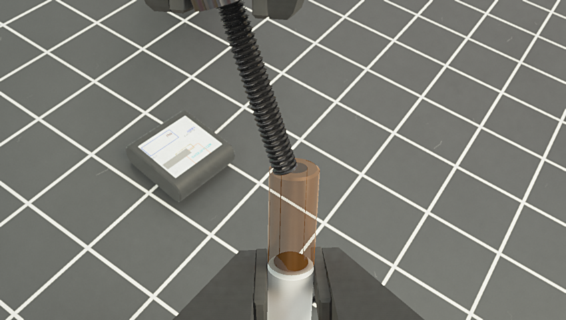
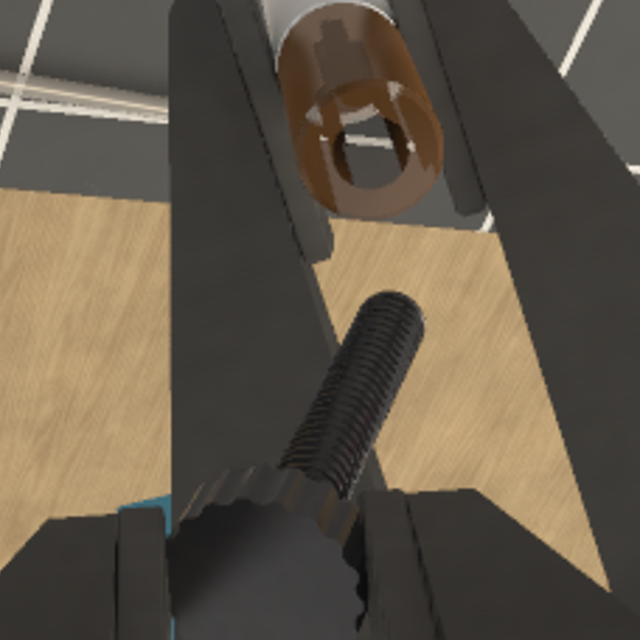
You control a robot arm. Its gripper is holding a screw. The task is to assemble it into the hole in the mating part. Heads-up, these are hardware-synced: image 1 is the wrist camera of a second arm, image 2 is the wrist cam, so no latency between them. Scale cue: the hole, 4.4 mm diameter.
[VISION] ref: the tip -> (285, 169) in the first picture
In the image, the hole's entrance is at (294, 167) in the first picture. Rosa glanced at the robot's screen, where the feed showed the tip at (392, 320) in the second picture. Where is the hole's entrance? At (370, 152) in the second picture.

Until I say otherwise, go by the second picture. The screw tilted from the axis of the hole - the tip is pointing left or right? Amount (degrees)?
18° right
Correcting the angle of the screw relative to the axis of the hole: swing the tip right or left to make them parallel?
Left
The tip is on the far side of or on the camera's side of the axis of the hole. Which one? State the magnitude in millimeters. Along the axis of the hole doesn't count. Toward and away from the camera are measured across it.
8.7 mm to the far side
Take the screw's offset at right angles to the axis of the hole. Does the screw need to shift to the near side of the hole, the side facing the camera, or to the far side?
near
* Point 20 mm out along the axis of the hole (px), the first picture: (298, 48)
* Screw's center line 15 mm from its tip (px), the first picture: (254, 75)
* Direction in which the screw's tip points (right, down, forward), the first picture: [0.29, 0.87, 0.39]
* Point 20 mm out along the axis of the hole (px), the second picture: (409, 274)
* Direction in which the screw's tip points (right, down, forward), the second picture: [0.26, -0.36, 0.89]
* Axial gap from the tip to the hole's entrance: 3.8 mm
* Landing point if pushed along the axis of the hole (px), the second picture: (386, 296)
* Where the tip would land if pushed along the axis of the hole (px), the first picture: (285, 191)
